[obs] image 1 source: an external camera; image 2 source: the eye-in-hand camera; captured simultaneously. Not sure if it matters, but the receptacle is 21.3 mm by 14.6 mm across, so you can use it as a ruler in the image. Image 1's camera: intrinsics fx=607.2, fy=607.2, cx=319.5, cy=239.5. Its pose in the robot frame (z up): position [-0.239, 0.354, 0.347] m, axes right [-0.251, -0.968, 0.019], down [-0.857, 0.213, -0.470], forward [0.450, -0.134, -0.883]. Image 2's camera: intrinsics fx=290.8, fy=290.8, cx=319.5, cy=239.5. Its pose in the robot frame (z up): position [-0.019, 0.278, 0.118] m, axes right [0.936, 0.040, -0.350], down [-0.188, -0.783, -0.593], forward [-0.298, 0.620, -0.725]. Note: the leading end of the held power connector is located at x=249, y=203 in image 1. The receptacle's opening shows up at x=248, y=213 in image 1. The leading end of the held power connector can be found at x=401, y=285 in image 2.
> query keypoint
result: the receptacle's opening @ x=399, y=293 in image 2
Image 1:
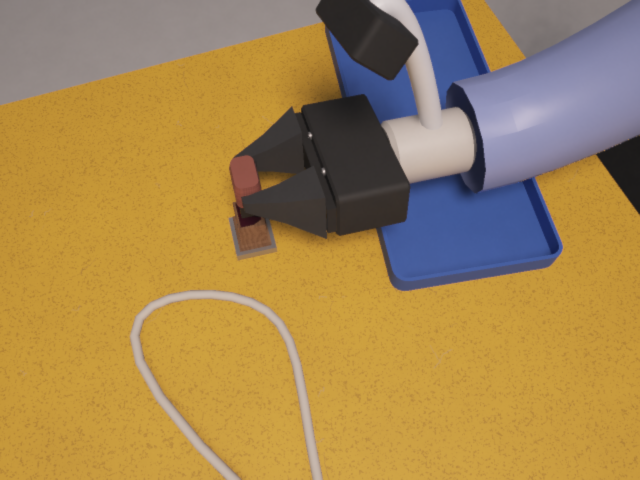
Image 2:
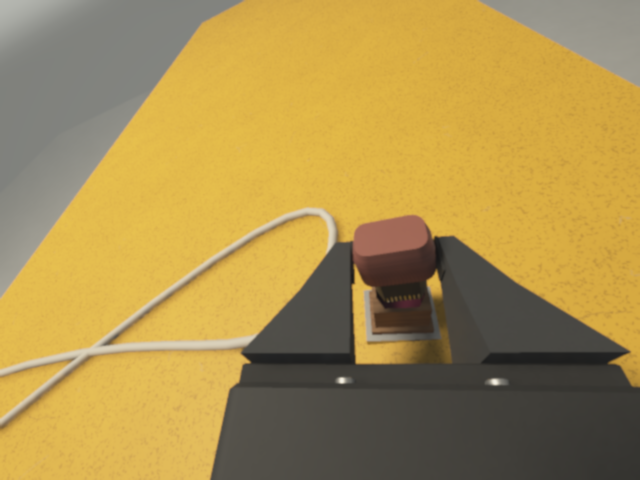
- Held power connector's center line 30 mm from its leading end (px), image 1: x=244, y=176
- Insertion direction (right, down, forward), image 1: [0.02, 0.60, 0.80]
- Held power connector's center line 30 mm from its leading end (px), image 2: x=391, y=244
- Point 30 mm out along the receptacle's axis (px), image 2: x=400, y=254
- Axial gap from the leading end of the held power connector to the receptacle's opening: 9.3 mm
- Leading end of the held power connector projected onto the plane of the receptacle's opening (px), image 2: x=401, y=296
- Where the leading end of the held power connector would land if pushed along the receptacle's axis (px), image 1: x=250, y=212
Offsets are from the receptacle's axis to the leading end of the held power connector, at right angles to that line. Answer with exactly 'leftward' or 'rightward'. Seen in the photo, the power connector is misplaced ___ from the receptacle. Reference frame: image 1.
rightward
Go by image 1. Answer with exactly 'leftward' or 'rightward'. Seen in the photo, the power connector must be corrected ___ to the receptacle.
leftward
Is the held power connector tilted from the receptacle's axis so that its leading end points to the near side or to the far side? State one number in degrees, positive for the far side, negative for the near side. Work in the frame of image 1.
7
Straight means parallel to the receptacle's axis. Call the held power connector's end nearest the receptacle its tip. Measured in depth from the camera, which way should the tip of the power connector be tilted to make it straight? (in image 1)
Toward the camera
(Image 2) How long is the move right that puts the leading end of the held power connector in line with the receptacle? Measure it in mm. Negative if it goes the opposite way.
-0.6
